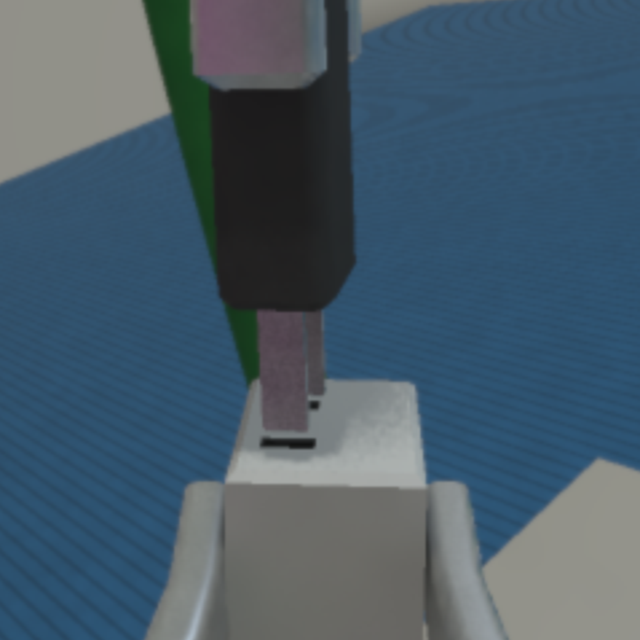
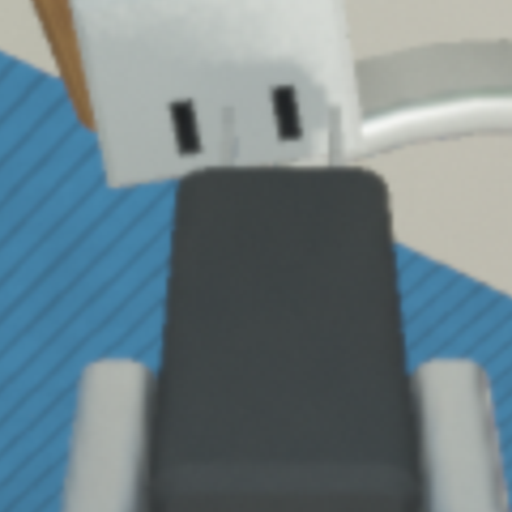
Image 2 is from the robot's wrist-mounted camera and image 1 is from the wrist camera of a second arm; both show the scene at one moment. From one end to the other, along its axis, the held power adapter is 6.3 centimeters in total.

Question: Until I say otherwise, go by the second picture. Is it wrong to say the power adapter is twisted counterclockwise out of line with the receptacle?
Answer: Yes

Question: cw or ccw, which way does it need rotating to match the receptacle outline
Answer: ccw

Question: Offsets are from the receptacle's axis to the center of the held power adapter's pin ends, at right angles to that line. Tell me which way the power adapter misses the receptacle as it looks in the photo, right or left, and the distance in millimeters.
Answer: Right, 6 millimeters

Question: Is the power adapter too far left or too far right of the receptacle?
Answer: right

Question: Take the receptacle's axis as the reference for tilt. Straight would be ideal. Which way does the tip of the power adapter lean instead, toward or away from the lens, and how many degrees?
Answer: Toward the lens, 3°

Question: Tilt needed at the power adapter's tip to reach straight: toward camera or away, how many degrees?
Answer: Away, 3°

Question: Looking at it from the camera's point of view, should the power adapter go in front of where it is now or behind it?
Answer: behind

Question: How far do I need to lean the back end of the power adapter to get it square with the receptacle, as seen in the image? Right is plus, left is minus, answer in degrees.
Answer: 2°

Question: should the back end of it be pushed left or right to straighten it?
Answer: right
